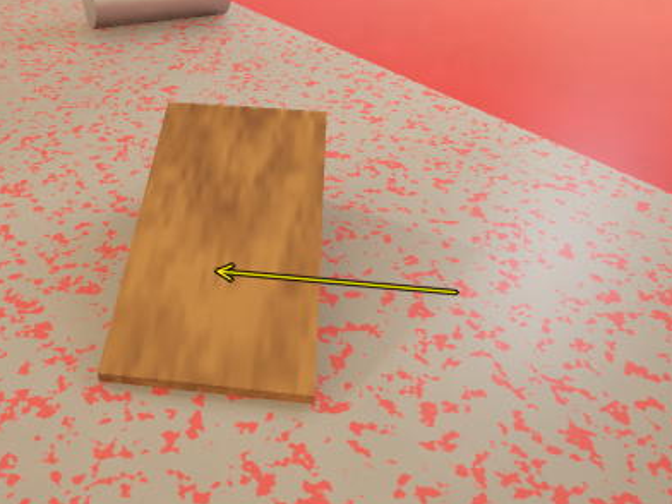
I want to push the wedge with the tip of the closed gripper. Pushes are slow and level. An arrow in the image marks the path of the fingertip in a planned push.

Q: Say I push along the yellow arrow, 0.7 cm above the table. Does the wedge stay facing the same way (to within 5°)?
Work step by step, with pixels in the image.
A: The push goes from [456, 292] to [217, 271].
In the image, it goes mostly left.
The center of mass is at [233, 217]. Projected to the push's height, it's at [233, 229].
The push's line passes below the center of mass.
Pushing left, below the center of mass, turns it clockwise.
Answer: No.
